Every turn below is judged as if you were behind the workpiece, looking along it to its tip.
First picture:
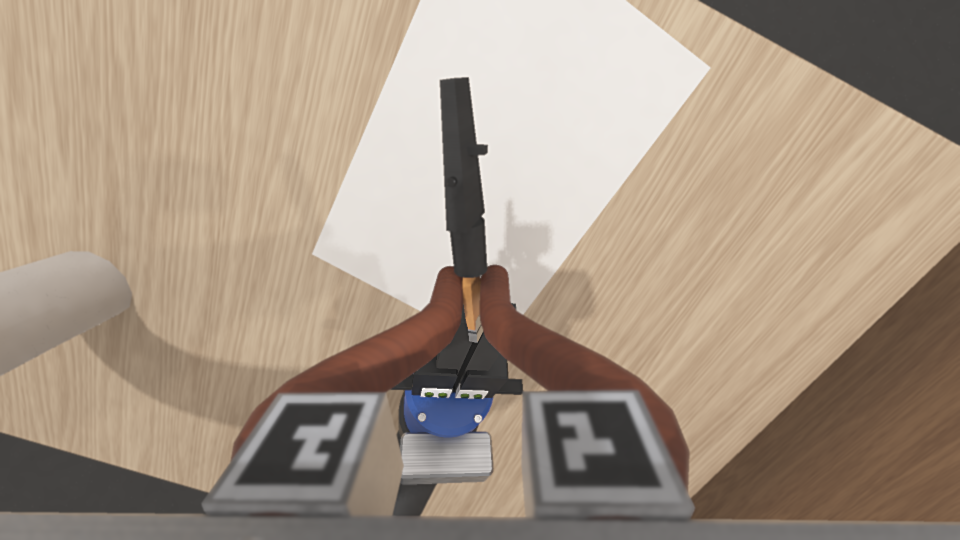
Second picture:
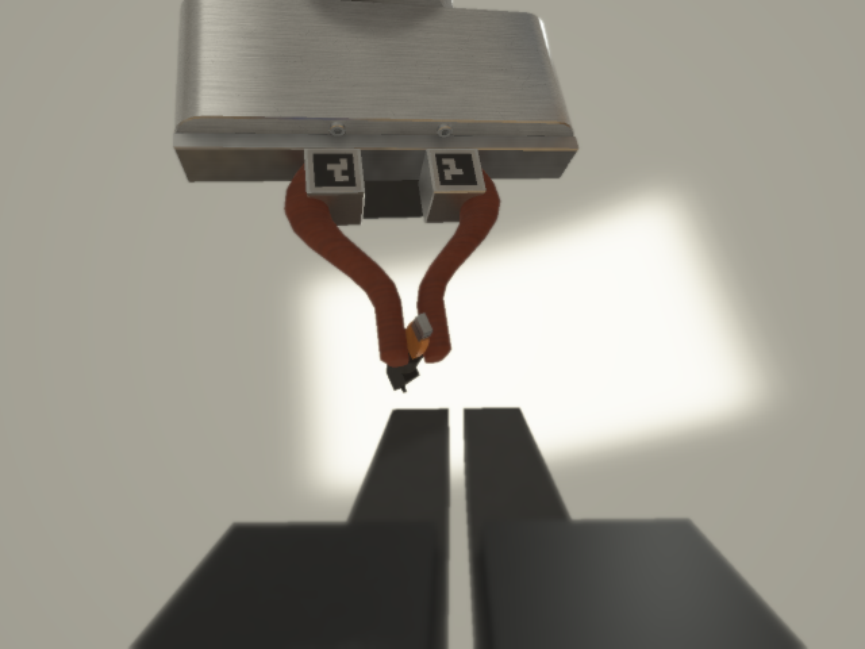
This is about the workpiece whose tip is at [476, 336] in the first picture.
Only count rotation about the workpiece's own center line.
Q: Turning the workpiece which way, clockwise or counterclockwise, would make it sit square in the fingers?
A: Counterclockwise
